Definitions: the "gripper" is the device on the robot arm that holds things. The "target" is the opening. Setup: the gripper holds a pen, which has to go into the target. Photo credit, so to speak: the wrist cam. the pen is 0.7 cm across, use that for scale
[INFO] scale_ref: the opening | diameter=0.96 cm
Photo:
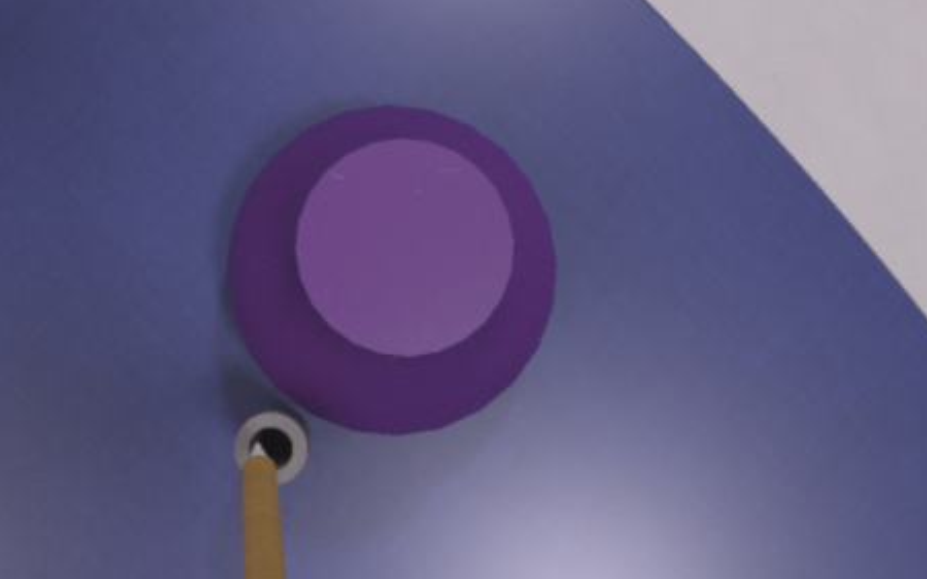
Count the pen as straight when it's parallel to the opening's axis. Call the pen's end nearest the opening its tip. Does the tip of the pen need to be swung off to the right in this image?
Yes.

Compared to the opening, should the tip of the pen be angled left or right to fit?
Right.

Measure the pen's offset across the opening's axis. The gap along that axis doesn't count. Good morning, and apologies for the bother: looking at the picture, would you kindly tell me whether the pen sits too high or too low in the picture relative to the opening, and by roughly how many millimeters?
Too high, by 1.4 mm

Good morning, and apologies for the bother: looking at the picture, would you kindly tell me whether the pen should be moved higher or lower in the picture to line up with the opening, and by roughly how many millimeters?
Lower, by 1.4 mm

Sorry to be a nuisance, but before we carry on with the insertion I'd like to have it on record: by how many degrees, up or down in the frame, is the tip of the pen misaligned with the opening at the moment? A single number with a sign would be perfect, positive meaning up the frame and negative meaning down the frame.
+18°

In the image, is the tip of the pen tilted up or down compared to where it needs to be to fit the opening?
up

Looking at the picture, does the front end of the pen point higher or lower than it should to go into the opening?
higher

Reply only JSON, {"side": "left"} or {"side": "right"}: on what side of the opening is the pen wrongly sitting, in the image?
{"side": "left"}
